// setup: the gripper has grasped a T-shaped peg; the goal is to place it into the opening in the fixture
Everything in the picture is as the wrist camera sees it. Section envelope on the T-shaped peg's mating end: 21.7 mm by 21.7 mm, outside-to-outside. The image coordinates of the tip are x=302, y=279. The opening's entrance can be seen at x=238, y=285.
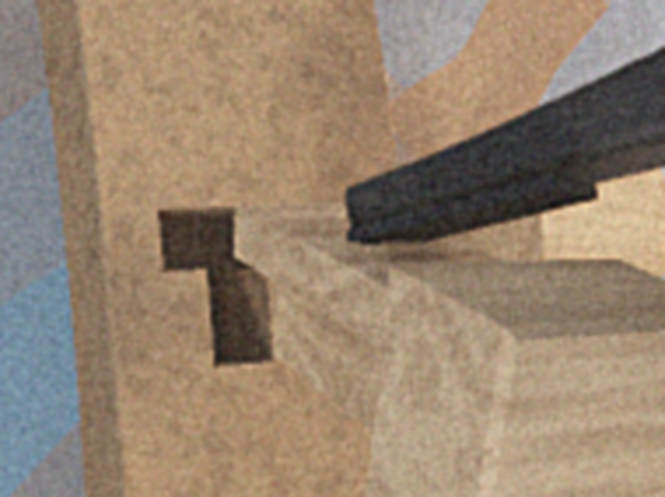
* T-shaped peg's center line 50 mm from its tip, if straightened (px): x=509, y=254
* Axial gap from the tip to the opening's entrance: 15.0 mm
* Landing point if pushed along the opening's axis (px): x=259, y=284
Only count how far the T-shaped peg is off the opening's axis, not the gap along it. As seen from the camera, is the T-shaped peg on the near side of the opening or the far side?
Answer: far
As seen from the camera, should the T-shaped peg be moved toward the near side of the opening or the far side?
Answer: near
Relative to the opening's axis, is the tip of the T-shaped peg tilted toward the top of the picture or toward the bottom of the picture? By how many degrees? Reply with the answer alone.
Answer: Up, 18 degrees
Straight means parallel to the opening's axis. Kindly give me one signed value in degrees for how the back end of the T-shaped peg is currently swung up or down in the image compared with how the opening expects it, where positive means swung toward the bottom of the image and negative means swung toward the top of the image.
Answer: +18°
